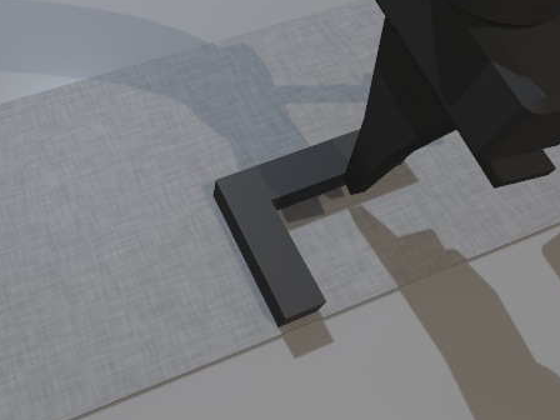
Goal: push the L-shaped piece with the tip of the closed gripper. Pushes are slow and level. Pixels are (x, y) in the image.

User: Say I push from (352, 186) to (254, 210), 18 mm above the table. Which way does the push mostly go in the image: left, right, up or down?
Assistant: left

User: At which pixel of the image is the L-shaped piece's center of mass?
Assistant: (300, 201)

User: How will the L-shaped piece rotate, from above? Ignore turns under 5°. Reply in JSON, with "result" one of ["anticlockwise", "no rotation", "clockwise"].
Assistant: {"result": "no rotation"}
